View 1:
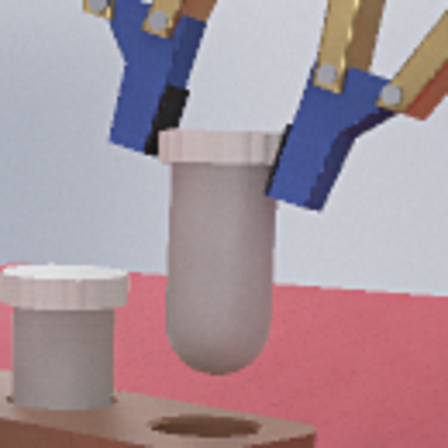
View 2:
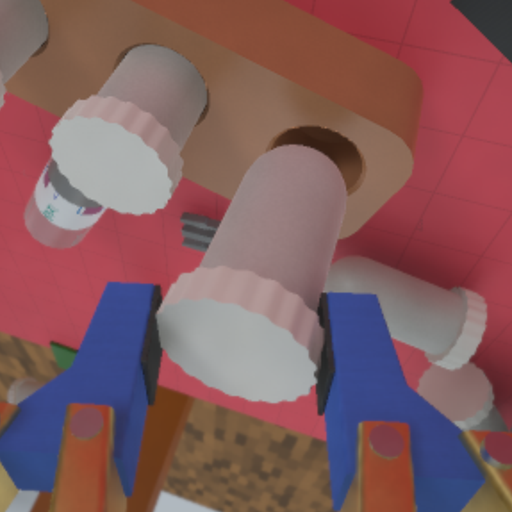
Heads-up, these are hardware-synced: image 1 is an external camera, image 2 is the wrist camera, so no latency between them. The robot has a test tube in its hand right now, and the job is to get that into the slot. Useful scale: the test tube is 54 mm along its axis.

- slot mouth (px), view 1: (205, 426)
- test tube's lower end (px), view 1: (215, 374)
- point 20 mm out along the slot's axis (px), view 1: (208, 337)
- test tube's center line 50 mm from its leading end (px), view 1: (225, 150)
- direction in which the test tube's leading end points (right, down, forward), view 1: [-0.03, 0.99, 0.12]
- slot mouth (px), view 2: (314, 165)
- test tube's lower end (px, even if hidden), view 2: (304, 167)
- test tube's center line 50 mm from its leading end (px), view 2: (239, 336)
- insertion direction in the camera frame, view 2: [0.32, -0.74, 0.59]
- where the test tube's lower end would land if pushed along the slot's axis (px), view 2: (313, 139)
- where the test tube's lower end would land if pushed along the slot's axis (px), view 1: (214, 419)

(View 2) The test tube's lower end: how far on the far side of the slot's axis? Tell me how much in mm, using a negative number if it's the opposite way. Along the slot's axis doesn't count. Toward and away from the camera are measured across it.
-9

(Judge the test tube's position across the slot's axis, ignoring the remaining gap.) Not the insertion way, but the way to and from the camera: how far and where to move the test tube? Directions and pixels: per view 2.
9 mm farther from the camera

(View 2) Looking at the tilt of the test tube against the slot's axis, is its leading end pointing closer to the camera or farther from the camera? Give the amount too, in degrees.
farther, 5.1 deg

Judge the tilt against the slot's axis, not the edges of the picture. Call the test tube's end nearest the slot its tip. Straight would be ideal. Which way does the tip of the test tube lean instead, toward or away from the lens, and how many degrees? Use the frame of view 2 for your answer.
Away from the lens, 5.1°

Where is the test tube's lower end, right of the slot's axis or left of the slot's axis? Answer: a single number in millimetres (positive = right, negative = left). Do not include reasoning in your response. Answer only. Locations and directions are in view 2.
-2

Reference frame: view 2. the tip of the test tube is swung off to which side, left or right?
right

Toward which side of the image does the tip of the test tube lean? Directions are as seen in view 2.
Right
